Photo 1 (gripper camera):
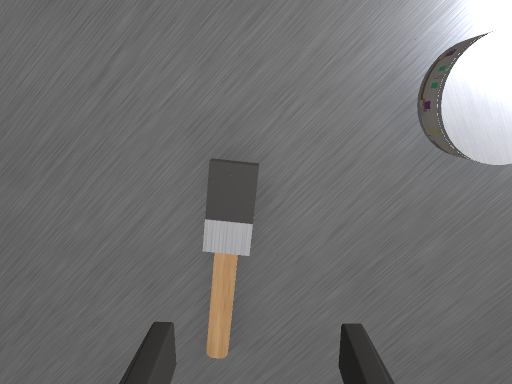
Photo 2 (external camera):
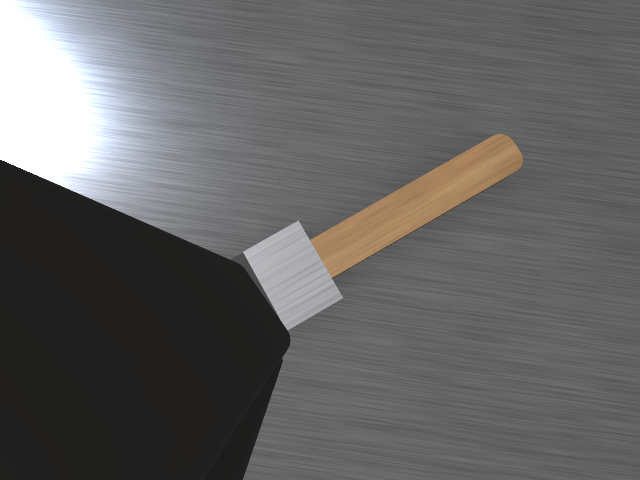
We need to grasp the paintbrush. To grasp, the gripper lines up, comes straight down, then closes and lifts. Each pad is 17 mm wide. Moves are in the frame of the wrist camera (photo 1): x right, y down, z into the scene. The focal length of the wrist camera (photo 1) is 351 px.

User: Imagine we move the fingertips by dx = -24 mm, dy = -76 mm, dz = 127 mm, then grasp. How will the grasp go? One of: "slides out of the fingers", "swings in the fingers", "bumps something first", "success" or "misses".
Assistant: success

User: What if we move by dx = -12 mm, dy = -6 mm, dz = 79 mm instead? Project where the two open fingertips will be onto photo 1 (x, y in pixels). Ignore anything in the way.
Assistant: (186, 277) and (289, 278)
